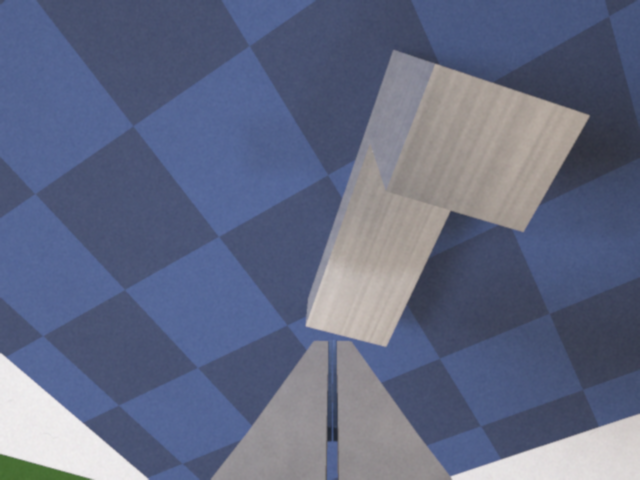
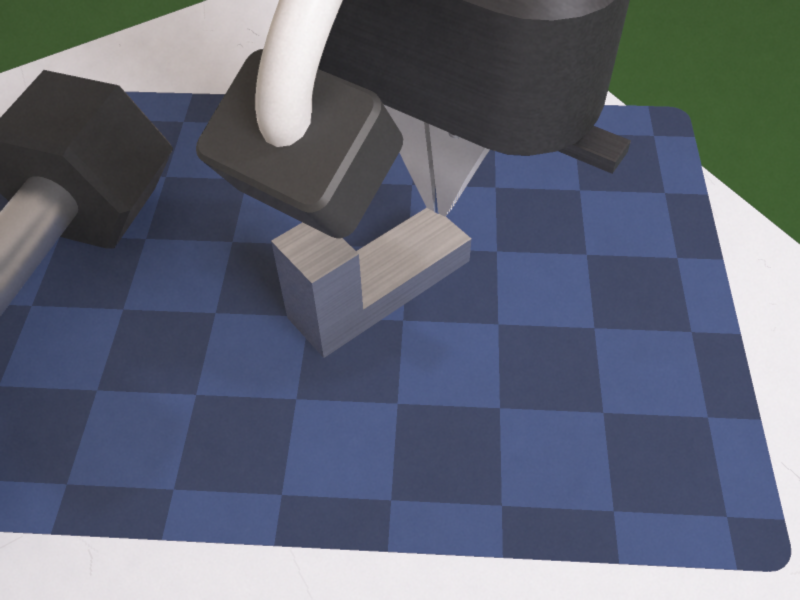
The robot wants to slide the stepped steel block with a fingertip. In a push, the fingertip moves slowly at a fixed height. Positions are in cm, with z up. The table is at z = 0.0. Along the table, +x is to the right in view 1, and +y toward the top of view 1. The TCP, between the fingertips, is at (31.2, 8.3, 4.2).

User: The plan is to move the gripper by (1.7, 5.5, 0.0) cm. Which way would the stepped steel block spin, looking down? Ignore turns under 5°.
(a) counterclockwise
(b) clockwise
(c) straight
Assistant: b

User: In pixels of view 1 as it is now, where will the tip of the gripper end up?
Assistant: (428, 108)

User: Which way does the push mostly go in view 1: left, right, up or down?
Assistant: up

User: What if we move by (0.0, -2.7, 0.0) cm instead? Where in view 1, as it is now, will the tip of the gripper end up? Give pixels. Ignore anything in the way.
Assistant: (331, 425)

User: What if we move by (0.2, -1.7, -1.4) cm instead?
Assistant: (337, 360)

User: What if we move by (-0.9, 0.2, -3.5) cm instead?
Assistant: (302, 265)

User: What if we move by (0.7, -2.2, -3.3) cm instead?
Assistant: (354, 333)

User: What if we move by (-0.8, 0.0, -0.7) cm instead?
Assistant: (300, 326)

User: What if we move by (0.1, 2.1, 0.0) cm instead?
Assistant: (338, 270)

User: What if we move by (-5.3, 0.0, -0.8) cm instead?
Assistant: (126, 323)

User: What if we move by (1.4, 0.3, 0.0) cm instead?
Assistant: (390, 337)
